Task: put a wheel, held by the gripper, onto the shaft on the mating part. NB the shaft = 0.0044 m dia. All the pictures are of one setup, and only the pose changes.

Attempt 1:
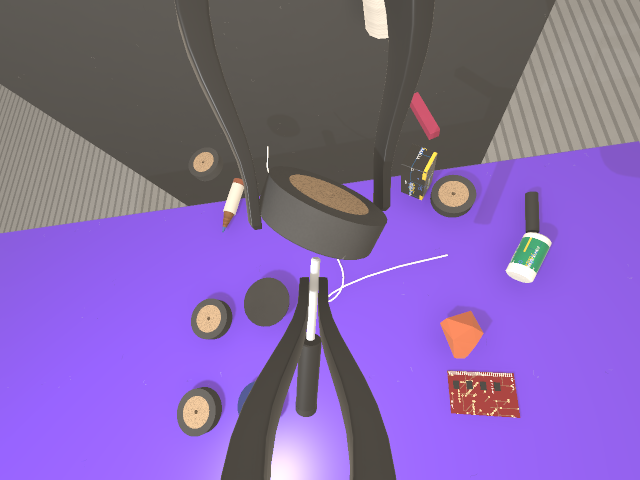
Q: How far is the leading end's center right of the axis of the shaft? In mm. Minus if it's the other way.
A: -1.1

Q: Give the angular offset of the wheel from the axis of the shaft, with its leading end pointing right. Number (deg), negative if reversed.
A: -19
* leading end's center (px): (315, 226)
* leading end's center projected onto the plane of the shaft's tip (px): (313, 258)
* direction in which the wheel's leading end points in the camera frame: [-0.38, 0.84, 0.38]

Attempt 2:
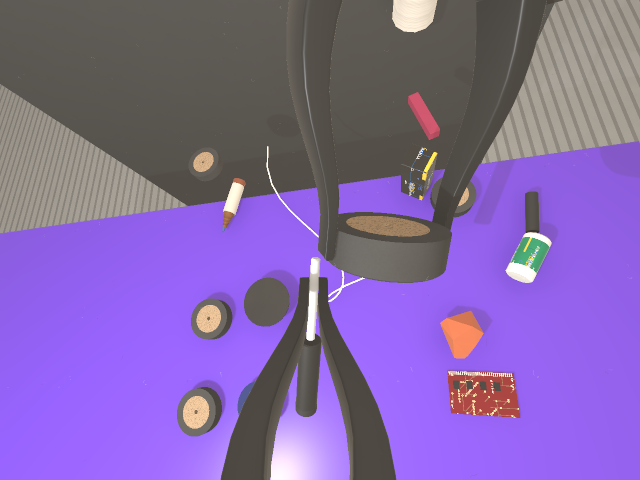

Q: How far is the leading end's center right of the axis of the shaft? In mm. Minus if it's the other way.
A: 30.9

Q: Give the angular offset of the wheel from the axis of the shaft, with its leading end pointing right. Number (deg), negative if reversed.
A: 1
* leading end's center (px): (383, 259)
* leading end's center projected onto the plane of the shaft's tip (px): (382, 263)
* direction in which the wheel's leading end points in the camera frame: [-0.06, 0.96, 0.28]

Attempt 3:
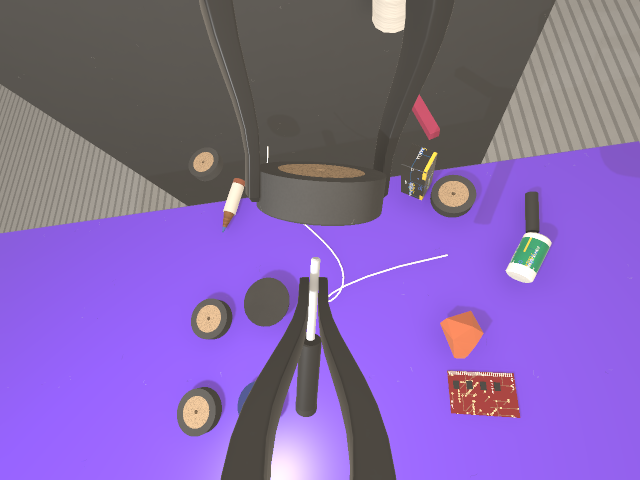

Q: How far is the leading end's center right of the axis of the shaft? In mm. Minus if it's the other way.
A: 0.0

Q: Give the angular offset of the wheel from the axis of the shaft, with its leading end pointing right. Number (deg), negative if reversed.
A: 0
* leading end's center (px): (319, 207)
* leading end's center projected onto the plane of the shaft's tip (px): (315, 258)
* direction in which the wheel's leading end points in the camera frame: [-0.06, 0.94, 0.34]

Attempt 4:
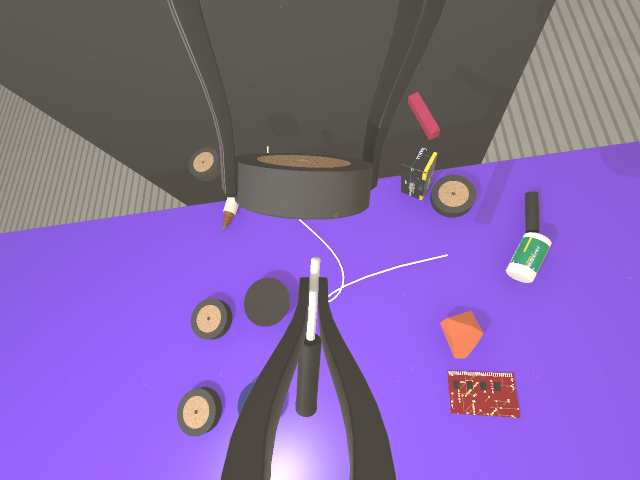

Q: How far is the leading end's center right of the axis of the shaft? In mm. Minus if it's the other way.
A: -7.1

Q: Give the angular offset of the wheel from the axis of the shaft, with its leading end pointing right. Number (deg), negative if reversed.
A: 1
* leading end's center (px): (302, 200)
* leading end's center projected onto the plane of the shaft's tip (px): (299, 264)
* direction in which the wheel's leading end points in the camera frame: [-0.05, 0.94, 0.34]

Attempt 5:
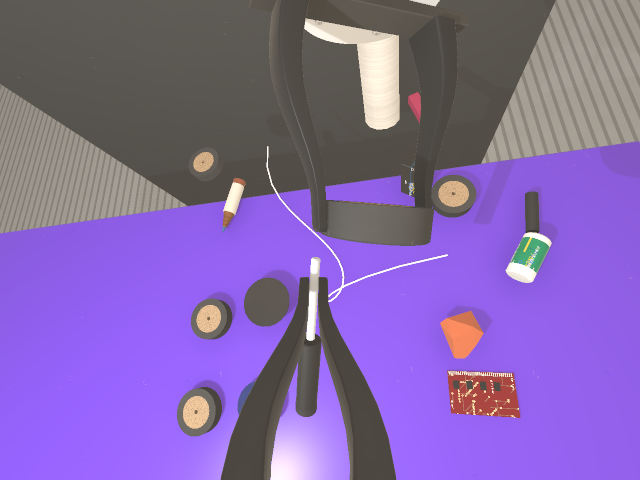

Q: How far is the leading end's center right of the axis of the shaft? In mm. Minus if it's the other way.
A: 26.5
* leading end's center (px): (373, 236)
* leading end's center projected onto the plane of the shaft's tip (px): (371, 250)
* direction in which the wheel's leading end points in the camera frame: [-0.07, 0.99, 0.13]

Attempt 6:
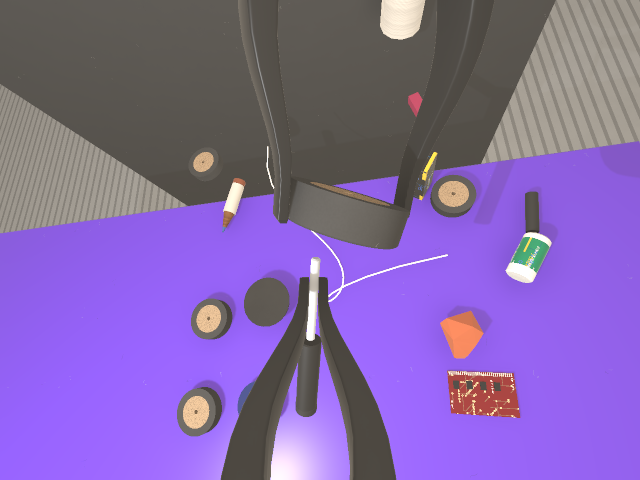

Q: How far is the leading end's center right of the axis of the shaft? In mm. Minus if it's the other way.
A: 9.7

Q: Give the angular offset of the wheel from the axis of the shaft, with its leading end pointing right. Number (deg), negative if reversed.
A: -12
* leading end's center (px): (339, 228)
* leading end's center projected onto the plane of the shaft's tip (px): (336, 258)
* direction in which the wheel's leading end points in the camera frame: [-0.27, 0.94, 0.21]

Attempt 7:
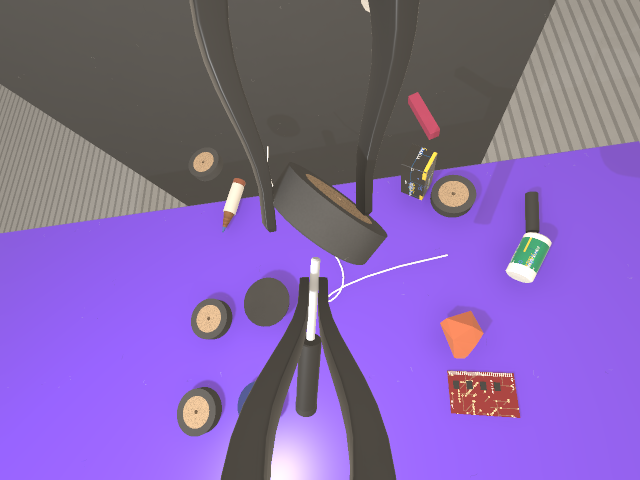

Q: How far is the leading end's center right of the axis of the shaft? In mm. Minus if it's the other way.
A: 0.1

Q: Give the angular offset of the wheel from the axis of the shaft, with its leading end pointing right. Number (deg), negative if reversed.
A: -32
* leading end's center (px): (318, 227)
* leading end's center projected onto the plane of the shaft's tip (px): (316, 255)
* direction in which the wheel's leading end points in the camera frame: [-0.59, 0.77, 0.24]

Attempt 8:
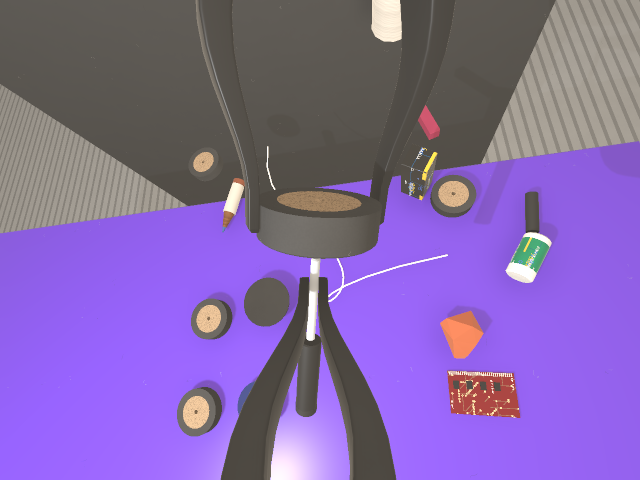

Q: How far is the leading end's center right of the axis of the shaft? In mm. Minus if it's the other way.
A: -0.1

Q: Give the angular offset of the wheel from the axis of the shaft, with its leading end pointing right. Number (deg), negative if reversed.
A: 0
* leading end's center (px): (317, 235)
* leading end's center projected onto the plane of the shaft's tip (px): (315, 258)
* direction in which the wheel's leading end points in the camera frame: [-0.06, 0.94, 0.34]
